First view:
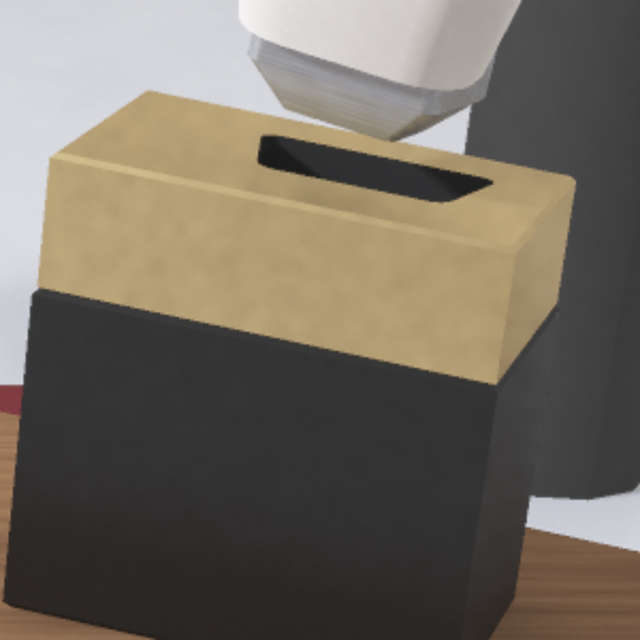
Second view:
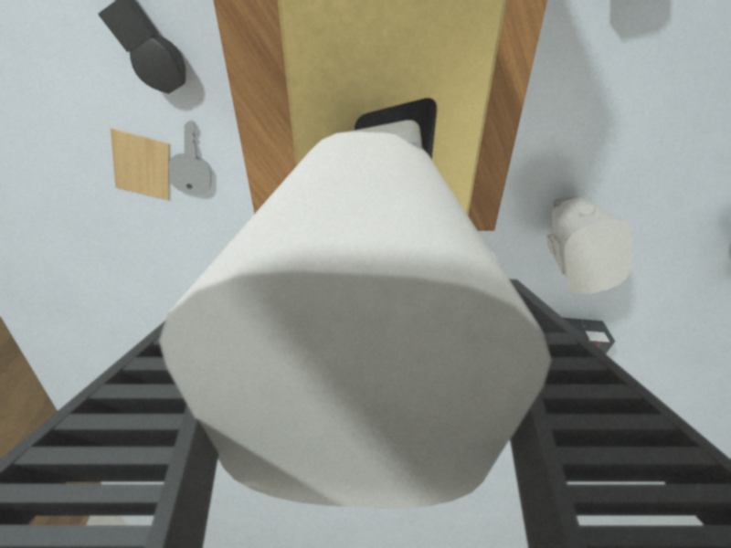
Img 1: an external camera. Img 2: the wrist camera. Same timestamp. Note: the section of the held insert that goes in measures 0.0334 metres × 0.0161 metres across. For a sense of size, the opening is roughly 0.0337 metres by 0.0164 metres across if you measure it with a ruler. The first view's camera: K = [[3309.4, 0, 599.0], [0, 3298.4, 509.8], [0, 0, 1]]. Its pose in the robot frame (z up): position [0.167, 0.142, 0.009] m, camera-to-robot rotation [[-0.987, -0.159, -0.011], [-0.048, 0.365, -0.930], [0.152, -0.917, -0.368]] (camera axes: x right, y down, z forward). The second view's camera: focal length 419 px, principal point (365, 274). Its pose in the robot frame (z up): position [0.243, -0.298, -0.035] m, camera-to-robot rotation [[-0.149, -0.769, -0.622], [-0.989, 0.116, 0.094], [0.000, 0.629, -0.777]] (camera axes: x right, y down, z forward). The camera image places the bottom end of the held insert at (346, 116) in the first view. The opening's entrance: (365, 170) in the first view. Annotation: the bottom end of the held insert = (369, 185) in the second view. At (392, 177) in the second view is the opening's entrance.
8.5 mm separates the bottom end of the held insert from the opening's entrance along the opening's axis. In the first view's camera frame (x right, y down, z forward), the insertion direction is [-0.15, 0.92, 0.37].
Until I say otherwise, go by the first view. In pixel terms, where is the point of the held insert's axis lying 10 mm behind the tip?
(362, 47)

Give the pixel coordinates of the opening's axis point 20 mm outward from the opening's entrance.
(384, 30)

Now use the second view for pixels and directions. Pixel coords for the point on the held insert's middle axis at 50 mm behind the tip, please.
(353, 426)

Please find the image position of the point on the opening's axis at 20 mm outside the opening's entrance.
(398, 227)

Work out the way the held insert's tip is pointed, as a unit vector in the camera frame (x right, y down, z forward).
[0.04, -0.70, 0.71]

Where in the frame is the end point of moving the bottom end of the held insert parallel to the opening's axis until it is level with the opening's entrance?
(369, 167)

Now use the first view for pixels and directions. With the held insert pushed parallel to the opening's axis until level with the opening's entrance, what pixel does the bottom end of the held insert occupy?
(339, 176)

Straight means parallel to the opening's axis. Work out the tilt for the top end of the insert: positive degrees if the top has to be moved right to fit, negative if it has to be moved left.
-5°

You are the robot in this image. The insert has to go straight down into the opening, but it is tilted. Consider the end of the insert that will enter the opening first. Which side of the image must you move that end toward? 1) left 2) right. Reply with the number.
2

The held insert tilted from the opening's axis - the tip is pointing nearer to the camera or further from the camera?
Further

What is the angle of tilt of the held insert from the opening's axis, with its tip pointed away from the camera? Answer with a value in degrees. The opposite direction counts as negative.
4

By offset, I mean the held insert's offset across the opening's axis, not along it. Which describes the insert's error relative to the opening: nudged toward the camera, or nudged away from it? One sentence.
It's nudged toward the camera.

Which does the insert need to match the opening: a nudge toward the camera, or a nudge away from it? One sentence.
It needs a nudge away from the camera.

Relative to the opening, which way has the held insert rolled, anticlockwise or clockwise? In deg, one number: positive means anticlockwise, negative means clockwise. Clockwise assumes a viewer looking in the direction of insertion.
-2

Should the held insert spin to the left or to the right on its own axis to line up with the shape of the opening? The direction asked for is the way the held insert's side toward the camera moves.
Right

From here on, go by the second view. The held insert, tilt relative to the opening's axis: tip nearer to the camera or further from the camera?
Nearer

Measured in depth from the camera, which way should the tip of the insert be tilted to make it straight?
Away from the camera
